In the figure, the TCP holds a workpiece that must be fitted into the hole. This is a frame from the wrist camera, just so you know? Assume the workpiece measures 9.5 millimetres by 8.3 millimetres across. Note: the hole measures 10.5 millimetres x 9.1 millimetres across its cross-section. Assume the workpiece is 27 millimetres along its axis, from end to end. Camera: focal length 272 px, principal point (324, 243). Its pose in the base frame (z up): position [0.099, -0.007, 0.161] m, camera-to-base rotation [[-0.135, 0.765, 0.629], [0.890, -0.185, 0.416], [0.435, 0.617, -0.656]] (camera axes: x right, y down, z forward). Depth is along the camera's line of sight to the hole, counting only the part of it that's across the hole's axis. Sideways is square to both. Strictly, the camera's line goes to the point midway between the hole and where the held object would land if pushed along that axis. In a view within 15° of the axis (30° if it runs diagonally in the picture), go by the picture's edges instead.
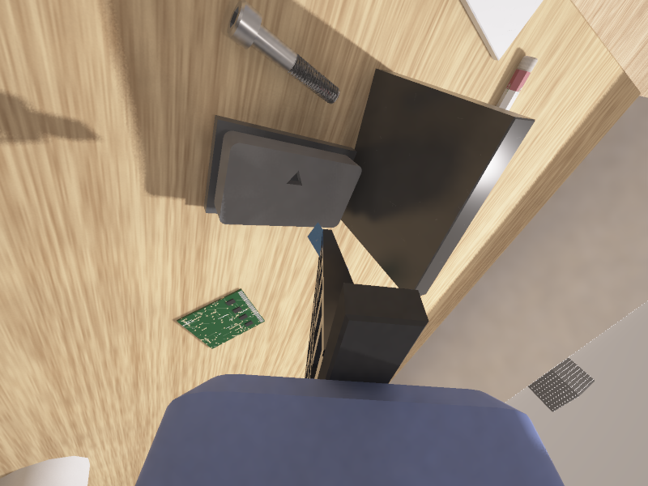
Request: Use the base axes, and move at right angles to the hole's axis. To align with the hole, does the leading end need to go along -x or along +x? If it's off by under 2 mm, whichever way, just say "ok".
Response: -x
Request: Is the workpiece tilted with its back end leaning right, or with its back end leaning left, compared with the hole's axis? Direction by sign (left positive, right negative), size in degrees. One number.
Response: 2
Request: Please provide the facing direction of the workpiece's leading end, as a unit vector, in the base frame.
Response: [0.00, 0.03, -1.00]
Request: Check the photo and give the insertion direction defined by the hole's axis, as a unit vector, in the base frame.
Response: [0.00, 0.00, -1.00]
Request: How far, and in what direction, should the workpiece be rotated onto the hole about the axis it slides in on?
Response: 13 degrees clockwise
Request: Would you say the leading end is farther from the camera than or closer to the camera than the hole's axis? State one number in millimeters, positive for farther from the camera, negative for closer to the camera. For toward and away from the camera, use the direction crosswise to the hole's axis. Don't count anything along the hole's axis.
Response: 3.1
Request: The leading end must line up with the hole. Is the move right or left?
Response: right
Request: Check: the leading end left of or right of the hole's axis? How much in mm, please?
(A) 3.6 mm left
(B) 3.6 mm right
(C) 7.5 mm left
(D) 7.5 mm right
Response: C
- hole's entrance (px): (295, 180)
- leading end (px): (316, 230)
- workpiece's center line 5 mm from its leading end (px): (320, 236)
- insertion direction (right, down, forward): [-0.43, -0.62, 0.66]
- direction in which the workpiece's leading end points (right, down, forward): [-0.40, -0.62, 0.67]
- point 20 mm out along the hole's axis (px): (309, 197)
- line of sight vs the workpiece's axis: 45°
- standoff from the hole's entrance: 40.7 mm
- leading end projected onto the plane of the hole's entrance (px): (288, 191)
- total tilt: 2°
